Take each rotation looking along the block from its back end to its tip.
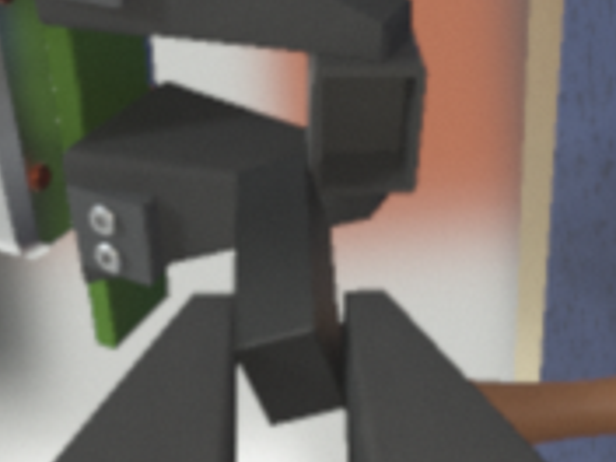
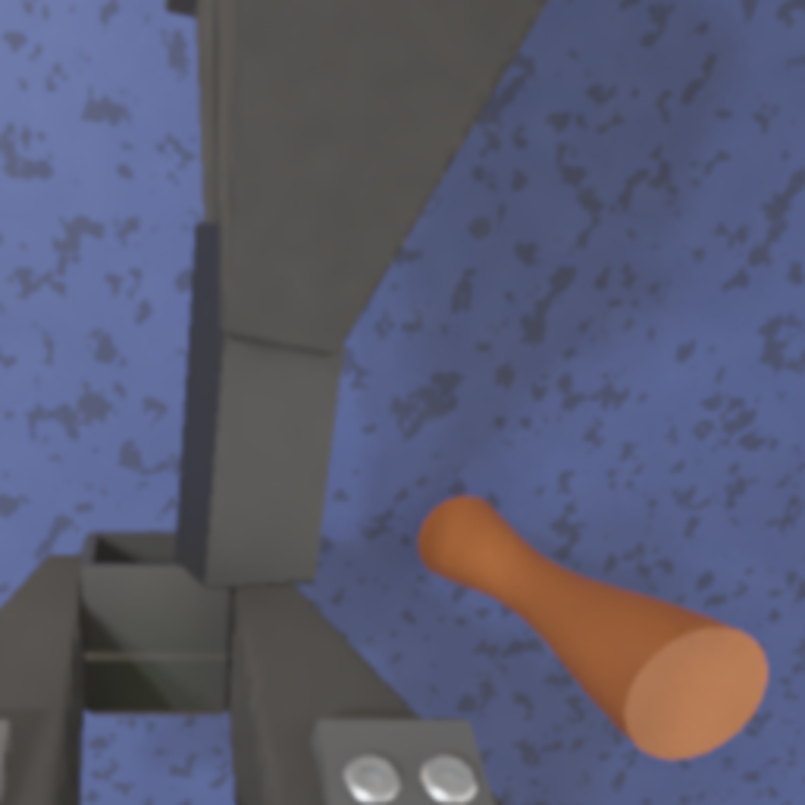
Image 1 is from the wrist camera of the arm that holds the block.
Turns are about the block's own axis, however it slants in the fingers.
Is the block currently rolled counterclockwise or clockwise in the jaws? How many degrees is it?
18° counterclockwise
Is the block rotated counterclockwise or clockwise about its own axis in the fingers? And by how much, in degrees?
18° counterclockwise
